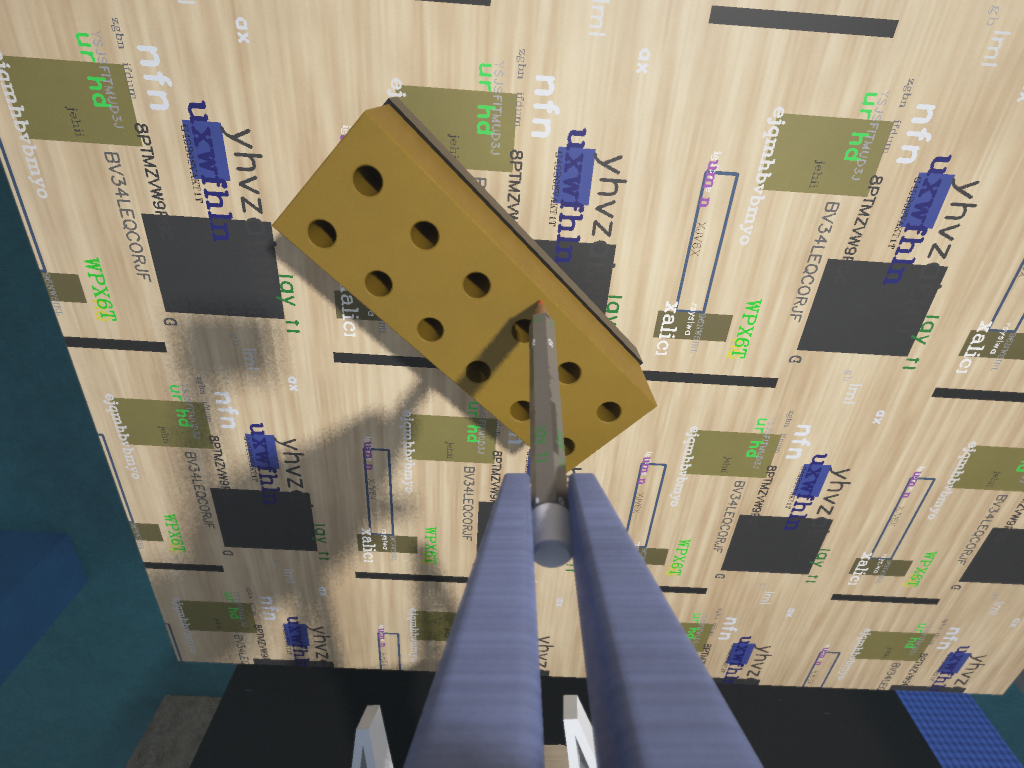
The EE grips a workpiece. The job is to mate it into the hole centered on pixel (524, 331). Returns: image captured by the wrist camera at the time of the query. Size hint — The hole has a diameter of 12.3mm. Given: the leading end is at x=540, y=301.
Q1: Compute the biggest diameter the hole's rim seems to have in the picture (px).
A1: 26 px

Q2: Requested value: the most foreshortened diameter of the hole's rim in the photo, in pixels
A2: 23 px

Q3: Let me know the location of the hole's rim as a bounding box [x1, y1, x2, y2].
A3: [511, 319, 537, 343]

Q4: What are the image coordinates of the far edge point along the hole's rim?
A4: x=525, y=343

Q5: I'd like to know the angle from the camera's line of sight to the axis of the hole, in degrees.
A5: 24 degrees

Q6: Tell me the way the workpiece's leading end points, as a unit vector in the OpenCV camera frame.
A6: [0.02, -0.58, 0.81]

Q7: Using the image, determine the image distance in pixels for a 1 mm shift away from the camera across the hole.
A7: 1.9

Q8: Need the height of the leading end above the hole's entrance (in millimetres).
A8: 1.7 mm

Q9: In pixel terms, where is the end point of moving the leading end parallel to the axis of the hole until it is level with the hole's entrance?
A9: x=540, y=299

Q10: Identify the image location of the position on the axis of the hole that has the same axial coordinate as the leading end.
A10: x=524, y=333

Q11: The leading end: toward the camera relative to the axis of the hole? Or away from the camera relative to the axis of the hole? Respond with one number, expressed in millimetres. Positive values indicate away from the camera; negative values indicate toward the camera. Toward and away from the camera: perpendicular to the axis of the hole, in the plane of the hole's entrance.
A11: -15.2

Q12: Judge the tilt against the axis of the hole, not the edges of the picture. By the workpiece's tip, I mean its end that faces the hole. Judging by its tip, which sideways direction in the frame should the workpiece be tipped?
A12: Left

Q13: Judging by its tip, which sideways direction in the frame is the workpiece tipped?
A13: Right

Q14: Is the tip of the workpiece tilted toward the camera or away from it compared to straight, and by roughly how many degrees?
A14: Toward the camera, 6°

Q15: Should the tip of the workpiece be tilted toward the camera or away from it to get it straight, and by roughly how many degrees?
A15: Away from the camera, 6°
